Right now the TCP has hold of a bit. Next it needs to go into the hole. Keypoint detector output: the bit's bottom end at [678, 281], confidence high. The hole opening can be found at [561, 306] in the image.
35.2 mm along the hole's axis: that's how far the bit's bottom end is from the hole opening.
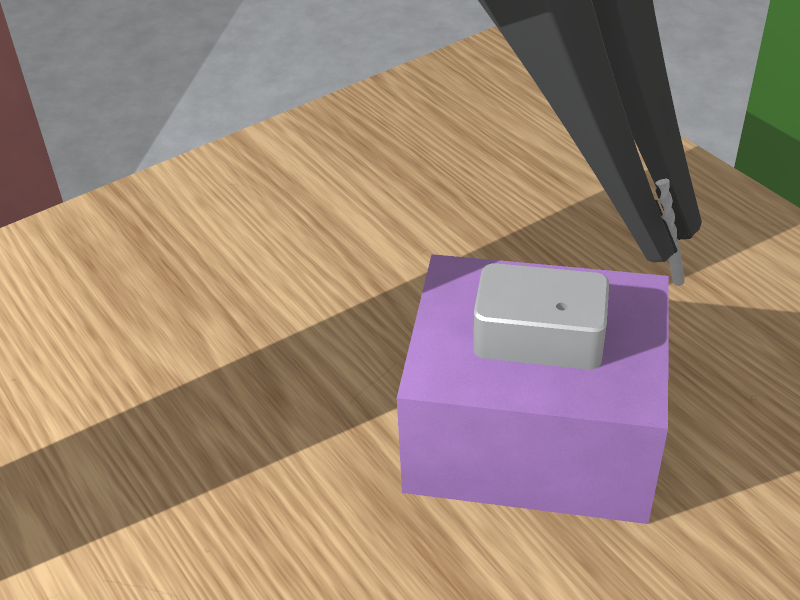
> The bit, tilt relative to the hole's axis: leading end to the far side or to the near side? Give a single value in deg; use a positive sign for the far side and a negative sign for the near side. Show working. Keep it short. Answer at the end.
If it were straight, the bit would be seen about 49° from end-on
It's seen about 26° from end-on
Its rear end leans 49 - 26 = 23° to the near side, so its leading end points to the far side
Answer: 23
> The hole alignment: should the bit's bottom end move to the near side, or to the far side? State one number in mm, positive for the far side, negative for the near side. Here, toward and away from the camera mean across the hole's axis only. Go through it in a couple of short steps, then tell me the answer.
Leading end at [678, 281], hole at [561, 306]
Gap along the axis ≈ 35.2 mm
Pushed straight in, it lands at [664, 354]
Its miss has a component of 33.0 px to the near side
Scale that way ≈ 1.92 px/mm
Offset = 33.0 / 1.92 = 17.2 mm
Answer: 17.2
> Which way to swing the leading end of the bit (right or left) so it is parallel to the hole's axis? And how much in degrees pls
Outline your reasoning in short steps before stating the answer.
Leading end at [678, 281]
50 mm back along its center line: [666, 206]
If it were straight, that would be at [701, 158]
The difference has a component of 30.3 px left
At about 3.45 px/mm, that's 30.3 / 3.45 = 8.8 mm
Its rear end leans asin(8.8 / 50) = 10° that way, so its leading end points right
Answer: 10° left
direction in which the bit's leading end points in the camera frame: [0.29, 0.42, 0.86]
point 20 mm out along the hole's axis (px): [565, 266]
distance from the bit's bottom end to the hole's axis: 42.5 mm
